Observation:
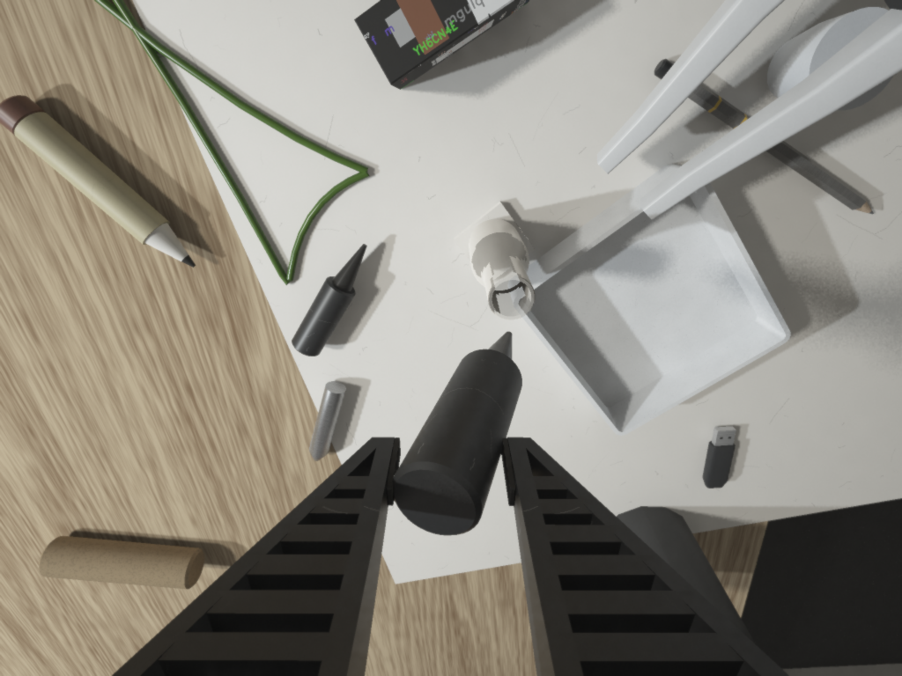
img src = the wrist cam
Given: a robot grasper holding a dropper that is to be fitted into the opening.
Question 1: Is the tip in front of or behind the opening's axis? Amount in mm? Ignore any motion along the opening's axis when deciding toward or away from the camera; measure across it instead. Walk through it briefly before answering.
Tip at [508, 334], opening at [511, 298]
Gap along the axis ≈ 32.9 mm
Pushed straight in, it lands at [499, 297]
Its miss has a component of 4.3 px toward the viewer
Scale that way ≈ 2.45 px/mm
Offset = 4.3 / 2.45 = 1.8 mm
Final answer: 1.8 mm in front
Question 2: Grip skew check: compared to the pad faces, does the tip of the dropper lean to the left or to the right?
Right
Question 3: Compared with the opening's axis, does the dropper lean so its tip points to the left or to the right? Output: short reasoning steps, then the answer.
Tip at [508, 334]
50 mm back along its center line: [466, 429]
If it were straight, that would be at [533, 431]
The difference has a component of 63.8 px to the left
At about 4.5 px/mm, that's 63.8 / 4.5 = 14.2 mm
Its tail end leans asin(14.2 / 50) = 16° that way, so its tip points to the right
Final answer: Right
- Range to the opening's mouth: 17.9 cm
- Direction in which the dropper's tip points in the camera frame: [0.29, -0.43, 0.85]
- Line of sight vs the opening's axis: 22 degrees
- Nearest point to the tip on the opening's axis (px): [523, 335]
